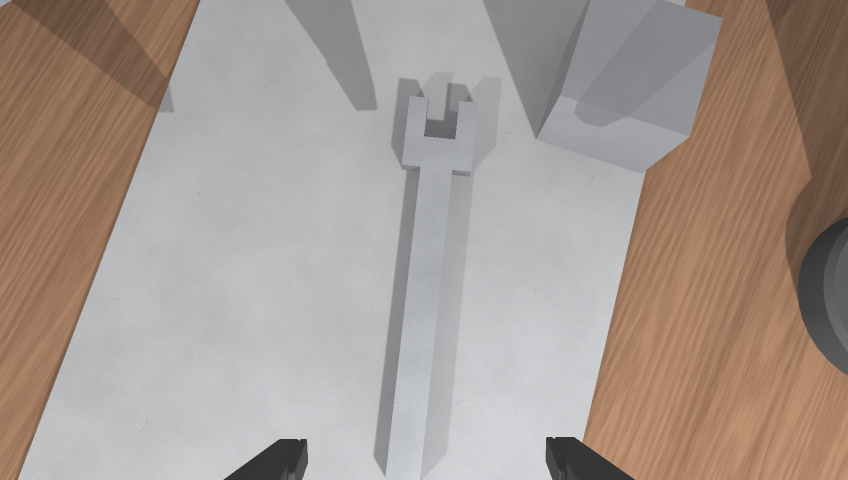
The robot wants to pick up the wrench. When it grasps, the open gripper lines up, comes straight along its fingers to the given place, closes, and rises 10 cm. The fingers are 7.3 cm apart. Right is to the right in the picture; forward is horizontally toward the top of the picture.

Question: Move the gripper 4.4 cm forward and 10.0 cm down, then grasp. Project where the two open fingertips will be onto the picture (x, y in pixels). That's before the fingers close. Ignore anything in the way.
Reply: (351, 318) and (501, 317)

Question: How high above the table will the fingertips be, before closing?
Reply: 0.7 cm

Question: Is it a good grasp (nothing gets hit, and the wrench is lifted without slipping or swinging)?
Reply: Yes.

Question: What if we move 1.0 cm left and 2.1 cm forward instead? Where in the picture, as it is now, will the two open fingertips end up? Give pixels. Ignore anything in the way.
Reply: (277, 378) and (509, 376)

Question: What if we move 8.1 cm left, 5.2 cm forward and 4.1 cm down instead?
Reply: (124, 290) and (311, 289)

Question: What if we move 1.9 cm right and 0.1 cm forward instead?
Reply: (368, 447) and (606, 445)
